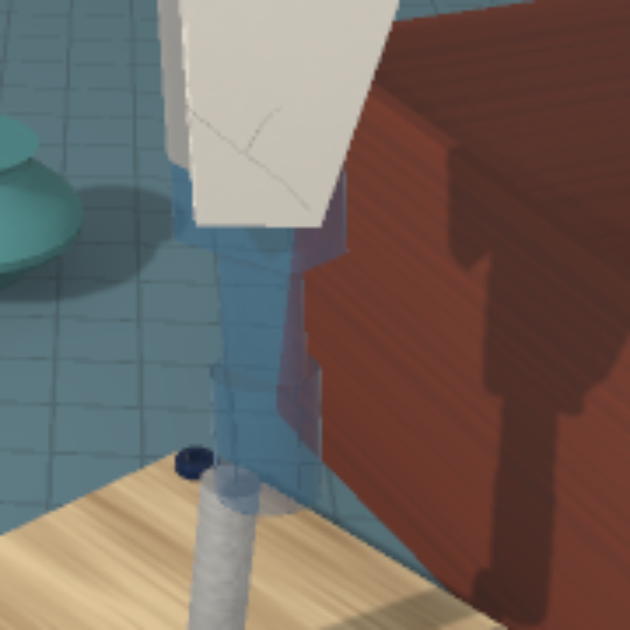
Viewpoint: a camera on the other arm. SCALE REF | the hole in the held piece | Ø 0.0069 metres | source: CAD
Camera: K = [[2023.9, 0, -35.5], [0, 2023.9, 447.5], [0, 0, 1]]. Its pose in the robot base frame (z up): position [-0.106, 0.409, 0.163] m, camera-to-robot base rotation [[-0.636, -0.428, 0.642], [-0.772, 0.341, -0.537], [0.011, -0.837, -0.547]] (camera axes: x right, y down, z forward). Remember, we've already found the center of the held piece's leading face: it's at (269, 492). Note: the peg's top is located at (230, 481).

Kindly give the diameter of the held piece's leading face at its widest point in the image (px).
107

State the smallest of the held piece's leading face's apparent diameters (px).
49

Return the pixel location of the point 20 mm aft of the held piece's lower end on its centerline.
(262, 324)

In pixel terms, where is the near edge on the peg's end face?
(228, 497)

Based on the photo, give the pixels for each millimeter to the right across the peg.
9.1

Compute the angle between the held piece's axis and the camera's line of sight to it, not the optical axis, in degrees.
62

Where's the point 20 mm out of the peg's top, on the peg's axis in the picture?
(246, 325)

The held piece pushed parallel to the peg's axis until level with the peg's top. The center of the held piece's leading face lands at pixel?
(268, 501)

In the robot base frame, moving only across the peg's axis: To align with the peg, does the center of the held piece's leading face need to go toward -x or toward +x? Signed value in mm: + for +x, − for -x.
5

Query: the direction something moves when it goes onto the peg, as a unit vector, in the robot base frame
[0.00, 0.00, -1.00]

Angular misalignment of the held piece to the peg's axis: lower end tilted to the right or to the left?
right

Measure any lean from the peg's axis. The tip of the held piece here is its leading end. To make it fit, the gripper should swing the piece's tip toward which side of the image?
Left

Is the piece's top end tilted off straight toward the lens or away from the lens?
Away from the lens, 6 degrees.

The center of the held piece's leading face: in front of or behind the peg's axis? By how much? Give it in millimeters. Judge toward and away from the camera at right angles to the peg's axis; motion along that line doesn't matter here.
3 mm in front
